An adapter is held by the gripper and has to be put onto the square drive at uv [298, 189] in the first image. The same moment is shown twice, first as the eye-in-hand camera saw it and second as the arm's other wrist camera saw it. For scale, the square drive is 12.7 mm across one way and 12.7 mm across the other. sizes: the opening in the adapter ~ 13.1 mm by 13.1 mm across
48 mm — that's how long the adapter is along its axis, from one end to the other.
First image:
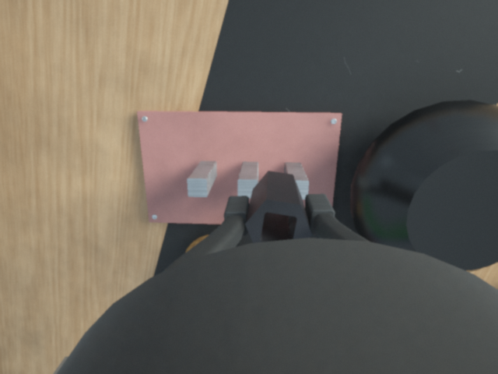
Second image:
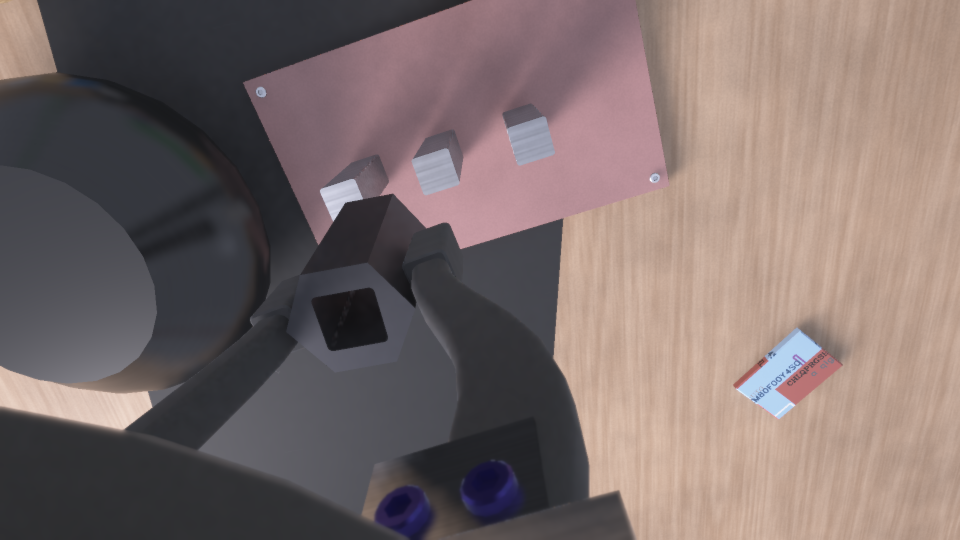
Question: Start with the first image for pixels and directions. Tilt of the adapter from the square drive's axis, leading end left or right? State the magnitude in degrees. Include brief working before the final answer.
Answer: Leading end at (277,193)
30 mm back along its center line: (277,212)
If it were straight, that would be at (279,215)
The difference has a component of 1.3 px left
At about 2.18 px/mm, that's 1.3 / 2.18 = 0.6 mm
Its rear end leans asin(0.6 / 30) = 1° that way, so its leading end points right
So: Right, 1°
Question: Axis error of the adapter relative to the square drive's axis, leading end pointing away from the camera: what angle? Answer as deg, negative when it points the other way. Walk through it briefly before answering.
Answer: If it were straight, the adapter would be seen about 21° from end-on
It's seen about 18° from end-on
Its rear end leans 21 - 18 = 3° closer to the camera, so its leading end points farther from the camera
So: 3
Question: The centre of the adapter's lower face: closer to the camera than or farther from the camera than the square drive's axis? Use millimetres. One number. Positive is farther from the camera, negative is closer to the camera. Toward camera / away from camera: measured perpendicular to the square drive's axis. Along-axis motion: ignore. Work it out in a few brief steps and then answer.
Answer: The first image: leading end at (277,193), square drive at (298,189)
The second image: leading end at (380,236), square drive at (344,201)
Let g be the gap along the axis, d the offset away from the first image's camera, and s the offset to the right in the first image
s ≈ -12.6 mm
In the first image it looks -1.7 mm out along the axis: 0.36 g + 0.93 d + 0.08 s = -1.7
In the second image it looks 0.8 mm out along the axis: 0.35 g - 0.22 d + 0.91 s = 0.8
Solving: g = 27.8 mm, d = -11.5 mm
So: -11.5
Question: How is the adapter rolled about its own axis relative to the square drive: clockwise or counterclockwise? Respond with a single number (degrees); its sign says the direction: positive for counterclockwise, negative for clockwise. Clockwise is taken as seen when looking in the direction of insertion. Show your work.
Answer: Across its leading end, its midline runs from (254,189) to (300,196)
Matched to the square drive, that would run from (253,192) to (300,193)
So it's rolled about 7° clockwise
So: -7
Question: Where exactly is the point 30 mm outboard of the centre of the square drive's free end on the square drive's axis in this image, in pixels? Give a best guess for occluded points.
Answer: (304,208)
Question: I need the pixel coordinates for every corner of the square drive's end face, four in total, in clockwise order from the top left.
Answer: (288,180), (309,180), (307,199), (287,198)
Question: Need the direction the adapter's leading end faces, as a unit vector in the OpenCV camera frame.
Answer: [0.07, -0.29, 0.96]
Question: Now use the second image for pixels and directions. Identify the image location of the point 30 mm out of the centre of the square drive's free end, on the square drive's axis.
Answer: (319,229)
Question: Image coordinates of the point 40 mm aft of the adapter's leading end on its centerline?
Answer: (357,301)
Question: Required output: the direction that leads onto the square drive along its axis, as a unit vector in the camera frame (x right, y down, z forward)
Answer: [0.00, -0.39, 0.92]
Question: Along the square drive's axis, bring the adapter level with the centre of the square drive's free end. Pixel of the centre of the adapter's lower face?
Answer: (394,210)
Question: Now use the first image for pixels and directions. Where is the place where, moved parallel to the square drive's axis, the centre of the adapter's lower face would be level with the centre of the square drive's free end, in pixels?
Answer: (275,177)
